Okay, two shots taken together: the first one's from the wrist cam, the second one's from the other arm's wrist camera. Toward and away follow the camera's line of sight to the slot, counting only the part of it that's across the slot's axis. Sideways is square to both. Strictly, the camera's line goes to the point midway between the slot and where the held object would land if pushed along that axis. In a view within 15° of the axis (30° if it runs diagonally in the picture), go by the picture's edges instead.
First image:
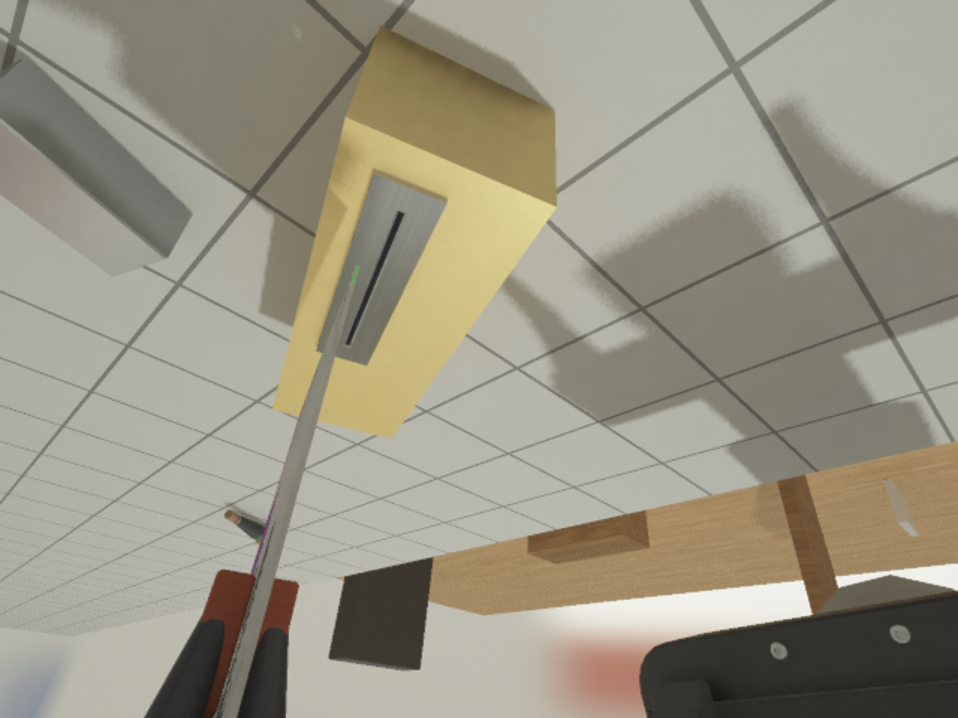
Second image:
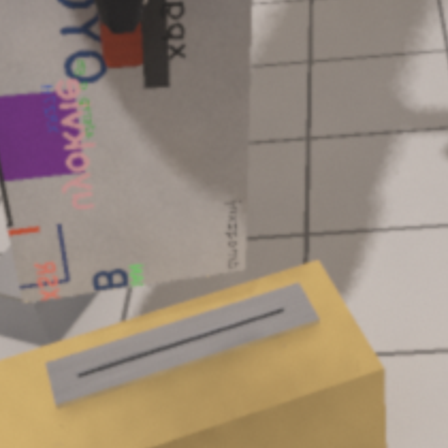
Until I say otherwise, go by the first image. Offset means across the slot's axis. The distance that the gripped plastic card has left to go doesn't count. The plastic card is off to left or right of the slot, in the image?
Left
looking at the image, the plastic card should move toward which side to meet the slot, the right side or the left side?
the right side
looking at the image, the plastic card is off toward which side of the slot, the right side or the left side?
the left side
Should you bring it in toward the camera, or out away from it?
In toward the camera
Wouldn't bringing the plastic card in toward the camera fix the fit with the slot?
Yes
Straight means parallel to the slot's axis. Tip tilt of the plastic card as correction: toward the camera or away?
As correction, the tip should be tilted 10° toward the camera.
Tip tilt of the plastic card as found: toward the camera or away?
As found, the tip is tilted 10° away from the camera.
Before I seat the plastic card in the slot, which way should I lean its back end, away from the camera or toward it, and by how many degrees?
Away from the camera, by 10 degrees.
